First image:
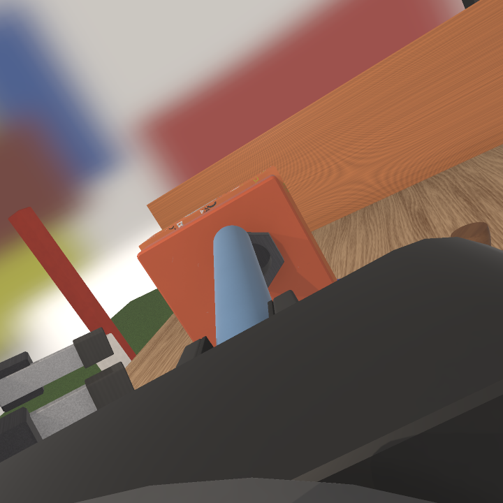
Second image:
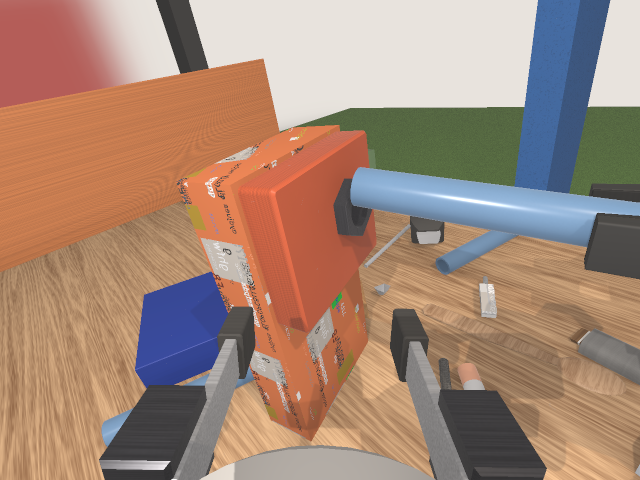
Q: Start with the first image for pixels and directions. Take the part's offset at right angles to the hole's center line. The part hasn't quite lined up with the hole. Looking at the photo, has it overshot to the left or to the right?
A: It has overshot to the left.

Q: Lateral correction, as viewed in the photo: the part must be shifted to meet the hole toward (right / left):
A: Right

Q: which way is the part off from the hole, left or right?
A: left

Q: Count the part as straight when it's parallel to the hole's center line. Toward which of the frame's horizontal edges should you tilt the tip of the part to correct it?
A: Toward the bottom edge

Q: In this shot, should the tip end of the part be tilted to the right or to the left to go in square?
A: It should be tilted to the right.

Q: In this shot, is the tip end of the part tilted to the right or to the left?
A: It's tilted to the left.

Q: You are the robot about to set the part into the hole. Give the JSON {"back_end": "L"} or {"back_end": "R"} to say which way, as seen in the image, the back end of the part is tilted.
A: {"back_end": "R"}

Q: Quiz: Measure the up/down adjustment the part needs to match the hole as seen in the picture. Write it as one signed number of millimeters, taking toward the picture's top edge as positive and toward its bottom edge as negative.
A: -11.6 mm
